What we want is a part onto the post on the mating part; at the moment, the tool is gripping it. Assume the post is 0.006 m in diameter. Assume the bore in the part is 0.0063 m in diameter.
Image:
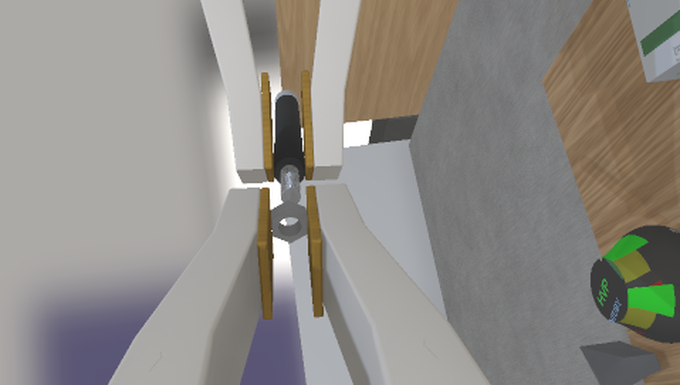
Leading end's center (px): (288, 216)
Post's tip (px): (290, 197)
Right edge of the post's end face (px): (300, 196)
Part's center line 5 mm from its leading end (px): (290, 226)
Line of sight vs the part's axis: 35°
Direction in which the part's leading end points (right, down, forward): [-0.08, -0.57, 0.82]
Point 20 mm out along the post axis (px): (292, 230)
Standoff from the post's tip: 9.0 mm
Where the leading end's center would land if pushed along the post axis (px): (288, 201)
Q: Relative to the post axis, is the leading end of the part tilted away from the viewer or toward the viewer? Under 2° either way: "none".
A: Toward
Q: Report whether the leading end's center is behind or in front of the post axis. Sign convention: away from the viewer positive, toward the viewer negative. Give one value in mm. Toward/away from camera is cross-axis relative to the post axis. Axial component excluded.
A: 1.5
